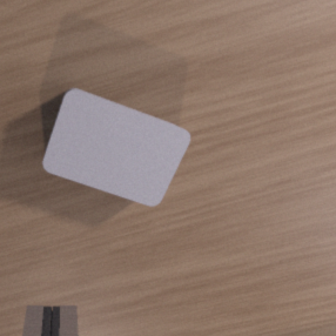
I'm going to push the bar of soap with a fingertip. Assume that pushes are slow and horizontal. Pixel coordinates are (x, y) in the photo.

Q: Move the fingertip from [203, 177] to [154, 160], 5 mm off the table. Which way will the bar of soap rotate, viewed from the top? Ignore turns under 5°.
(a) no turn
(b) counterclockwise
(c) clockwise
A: a
